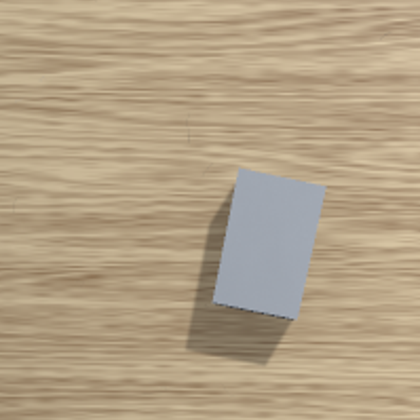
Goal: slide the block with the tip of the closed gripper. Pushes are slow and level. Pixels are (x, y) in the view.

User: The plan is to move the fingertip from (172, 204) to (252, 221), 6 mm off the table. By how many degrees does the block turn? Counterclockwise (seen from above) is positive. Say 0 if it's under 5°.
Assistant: -17
